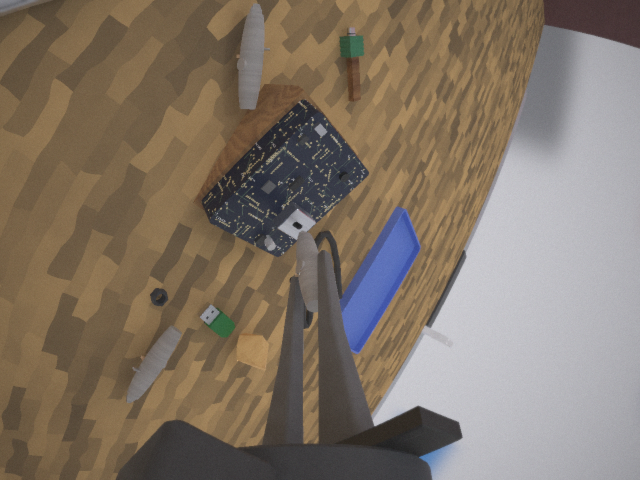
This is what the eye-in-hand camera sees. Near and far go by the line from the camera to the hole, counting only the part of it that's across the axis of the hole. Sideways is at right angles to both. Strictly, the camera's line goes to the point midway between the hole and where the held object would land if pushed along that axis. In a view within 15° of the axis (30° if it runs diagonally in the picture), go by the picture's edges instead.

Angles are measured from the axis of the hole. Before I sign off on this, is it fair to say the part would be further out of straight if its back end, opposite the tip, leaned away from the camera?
No

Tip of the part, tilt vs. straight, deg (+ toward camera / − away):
-21.2°

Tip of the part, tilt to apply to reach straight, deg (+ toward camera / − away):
21.2°

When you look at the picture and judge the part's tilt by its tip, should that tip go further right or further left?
The tip should go further left.

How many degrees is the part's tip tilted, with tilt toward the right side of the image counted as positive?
14.6°

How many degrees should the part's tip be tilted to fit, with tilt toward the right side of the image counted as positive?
-14.6°

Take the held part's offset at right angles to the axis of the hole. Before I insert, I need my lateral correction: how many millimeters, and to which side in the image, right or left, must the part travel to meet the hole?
1.0 mm, left
